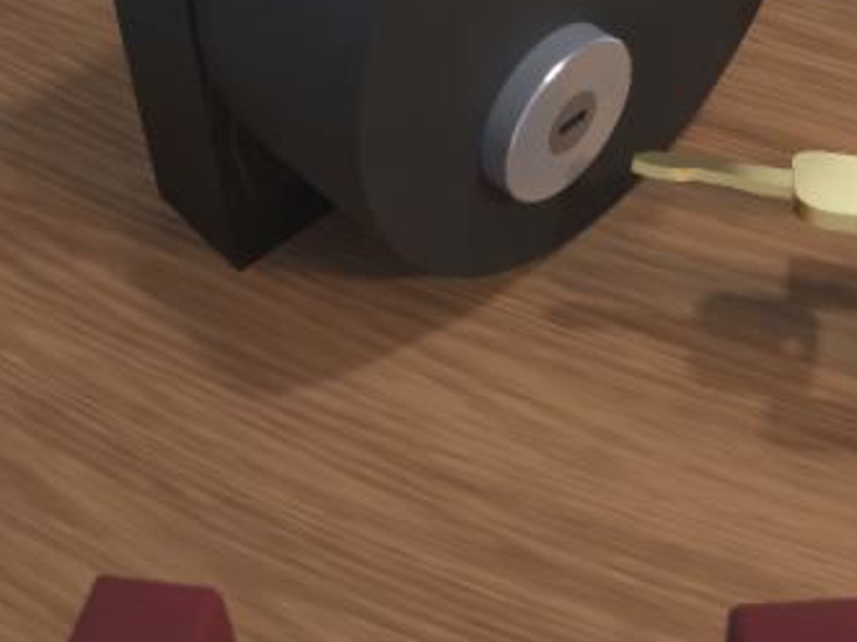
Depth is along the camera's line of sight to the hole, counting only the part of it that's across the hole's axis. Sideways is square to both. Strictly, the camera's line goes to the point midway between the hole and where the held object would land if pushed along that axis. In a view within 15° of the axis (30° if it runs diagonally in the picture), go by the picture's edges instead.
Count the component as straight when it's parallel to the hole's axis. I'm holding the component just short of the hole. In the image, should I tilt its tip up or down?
Up
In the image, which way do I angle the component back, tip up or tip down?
Tip up
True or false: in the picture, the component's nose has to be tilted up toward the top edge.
True
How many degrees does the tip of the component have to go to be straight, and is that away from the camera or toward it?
22°, away from the camera
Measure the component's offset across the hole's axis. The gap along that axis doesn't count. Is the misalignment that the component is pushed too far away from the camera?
Yes
